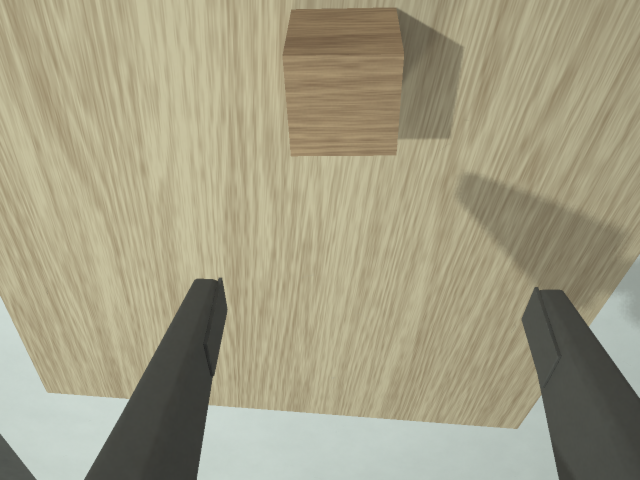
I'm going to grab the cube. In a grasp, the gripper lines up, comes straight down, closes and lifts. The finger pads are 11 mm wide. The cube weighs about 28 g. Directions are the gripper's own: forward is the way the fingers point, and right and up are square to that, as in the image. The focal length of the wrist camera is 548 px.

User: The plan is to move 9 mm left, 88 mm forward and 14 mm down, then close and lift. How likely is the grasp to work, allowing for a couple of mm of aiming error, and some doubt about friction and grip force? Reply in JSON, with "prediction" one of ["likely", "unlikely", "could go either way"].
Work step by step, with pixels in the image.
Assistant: Open fingertips: (245, 131) and (431, 135)
Their height above the table: 26 mm
Way in: clear.
The fingers overlap it by 10 mm from their tips.
Width at the pads: 35 mm
Once gripped, the pads press on it head-on.
Weight: about 28 g
Center of mass: (343, 81), 16 mm horizontally from the middle of where it's gripped
The pads can hold that.
Answer: {"prediction": "likely"}

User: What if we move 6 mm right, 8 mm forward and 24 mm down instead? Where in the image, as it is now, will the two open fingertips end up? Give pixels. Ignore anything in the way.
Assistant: (262, 332) and (518, 340)

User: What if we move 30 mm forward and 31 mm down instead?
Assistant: (253, 285) and (475, 291)
